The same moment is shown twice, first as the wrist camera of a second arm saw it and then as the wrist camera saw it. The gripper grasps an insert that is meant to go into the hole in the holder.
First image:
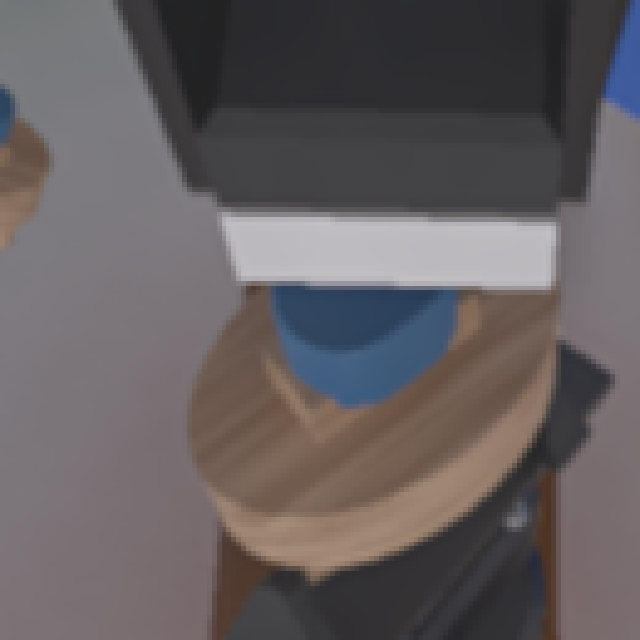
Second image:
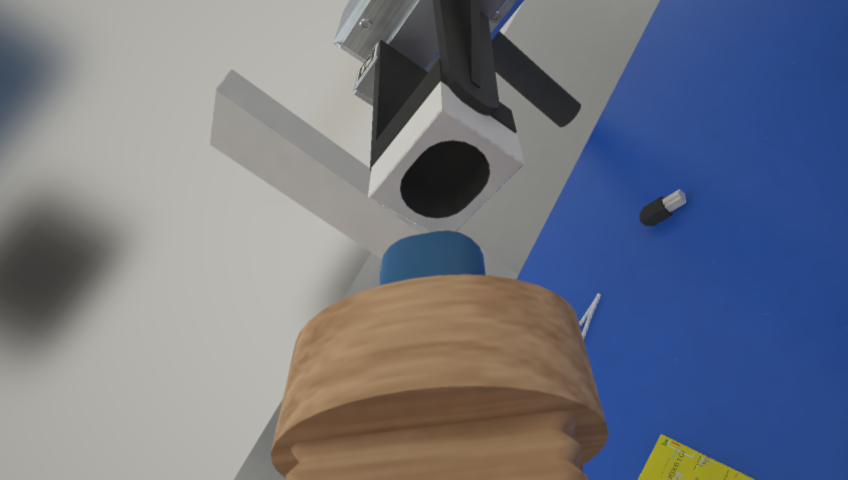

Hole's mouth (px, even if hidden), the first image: [402, 175]
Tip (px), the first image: [362, 274]
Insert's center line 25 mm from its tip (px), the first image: [375, 356]
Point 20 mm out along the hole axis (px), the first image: [410, 259]
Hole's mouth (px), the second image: [444, 181]
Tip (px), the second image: [432, 260]
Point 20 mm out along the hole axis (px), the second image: [446, 230]
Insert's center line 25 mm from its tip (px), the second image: [433, 345]
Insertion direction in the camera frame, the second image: [0.00, -0.66, 0.75]
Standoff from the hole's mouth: 24.9 mm
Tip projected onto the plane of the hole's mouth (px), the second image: [431, 197]
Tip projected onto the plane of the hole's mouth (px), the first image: [345, 171]
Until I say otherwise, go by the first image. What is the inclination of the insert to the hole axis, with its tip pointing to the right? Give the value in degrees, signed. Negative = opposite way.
0.0
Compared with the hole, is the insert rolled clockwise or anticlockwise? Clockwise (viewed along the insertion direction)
Clockwise
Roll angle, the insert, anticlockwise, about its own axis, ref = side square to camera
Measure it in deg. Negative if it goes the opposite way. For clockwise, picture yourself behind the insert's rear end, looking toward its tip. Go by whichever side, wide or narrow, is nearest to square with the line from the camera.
-28.6
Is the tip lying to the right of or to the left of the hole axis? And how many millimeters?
6.1 mm left
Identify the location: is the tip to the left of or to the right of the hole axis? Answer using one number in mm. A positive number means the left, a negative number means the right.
6.1
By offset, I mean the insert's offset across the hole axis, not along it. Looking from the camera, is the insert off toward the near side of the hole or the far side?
Far side
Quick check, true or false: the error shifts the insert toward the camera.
False
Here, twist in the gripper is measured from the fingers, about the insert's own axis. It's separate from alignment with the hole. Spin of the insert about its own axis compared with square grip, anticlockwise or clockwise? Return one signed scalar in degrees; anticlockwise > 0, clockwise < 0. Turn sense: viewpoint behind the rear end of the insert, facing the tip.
13.2
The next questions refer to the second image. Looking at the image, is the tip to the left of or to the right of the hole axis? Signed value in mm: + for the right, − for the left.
-3.6
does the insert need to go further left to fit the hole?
no
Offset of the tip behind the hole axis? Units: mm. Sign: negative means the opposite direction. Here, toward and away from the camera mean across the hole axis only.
5.0
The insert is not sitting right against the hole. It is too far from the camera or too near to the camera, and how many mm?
Too far from the camera, by 5.0 mm.
